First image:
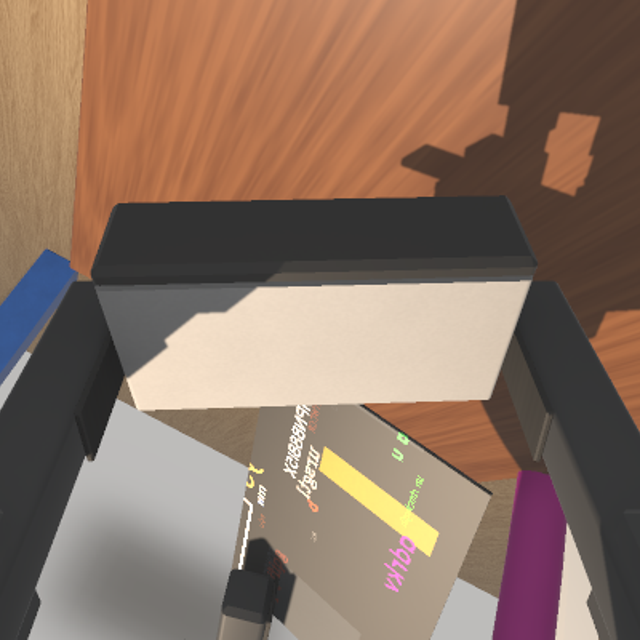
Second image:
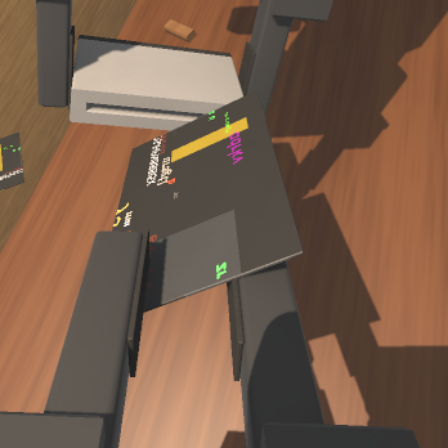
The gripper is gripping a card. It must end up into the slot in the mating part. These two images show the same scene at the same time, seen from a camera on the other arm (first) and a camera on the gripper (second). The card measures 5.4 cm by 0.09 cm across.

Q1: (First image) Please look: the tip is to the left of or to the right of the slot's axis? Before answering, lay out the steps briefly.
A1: Tip at (370, 410), slot at (314, 366)
Gap along the axis ≈ 8.5 mm
Pushed straight in, it lands at (373, 387)
Its miss has a component of 60.3 px to the right
Scale that way ≈ 4.94 px/mm
Offset = 60.3 / 4.94 = 12.2 mm
Final answer: right
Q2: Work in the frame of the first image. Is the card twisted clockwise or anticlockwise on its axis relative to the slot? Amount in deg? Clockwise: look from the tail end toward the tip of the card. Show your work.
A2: Across its tip, its midline runs from (276, 345) to (485, 489)
Matched to the slot, that would run from (247, 400) to (486, 419)
So it's rolled about 40° anticlockwise
Final answer: anticlockwise, 40 degrees
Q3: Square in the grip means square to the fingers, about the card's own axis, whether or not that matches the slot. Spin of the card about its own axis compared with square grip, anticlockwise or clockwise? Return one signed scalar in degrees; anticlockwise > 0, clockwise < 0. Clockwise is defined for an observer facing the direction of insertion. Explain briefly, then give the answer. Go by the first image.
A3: Across its tip, its midline runs from (276, 345) to (485, 489)
Square in the fingers, that would run from (250, 383) to (492, 437)
So it's rolled about 29° anticlockwise
Final answer: 29
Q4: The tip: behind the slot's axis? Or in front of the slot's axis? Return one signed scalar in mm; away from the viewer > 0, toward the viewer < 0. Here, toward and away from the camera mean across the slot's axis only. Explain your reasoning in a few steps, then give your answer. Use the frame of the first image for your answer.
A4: The first image: tip at (370, 410), slot at (314, 366)
The second image: tip at (192, 121), slot at (159, 114)
Let g be the gap along the axis, d the offset away from the first image's camera, and s the offset to the right in the first image
s ≈ 12.2 mm
In the first image it looks 8.5 mm out along the axis: 0.54 g - 0.84 d + 0.08 s = 8.5
In the second image it looks 3.9 mm out along the axis: 0.65 g + 0.75 d + 0.08 s = 3.9
Solving: g = 8.5 mm, d = -3.5 mm
Final answer: -3.5
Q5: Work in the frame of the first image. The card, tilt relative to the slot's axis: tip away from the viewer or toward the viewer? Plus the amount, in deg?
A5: away, 15 degrees
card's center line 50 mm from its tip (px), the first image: (328, 559)
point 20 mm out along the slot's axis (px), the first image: (313, 416)
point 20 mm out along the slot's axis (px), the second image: (162, 149)
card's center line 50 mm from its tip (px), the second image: (191, 198)
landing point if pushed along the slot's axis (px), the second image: (190, 107)
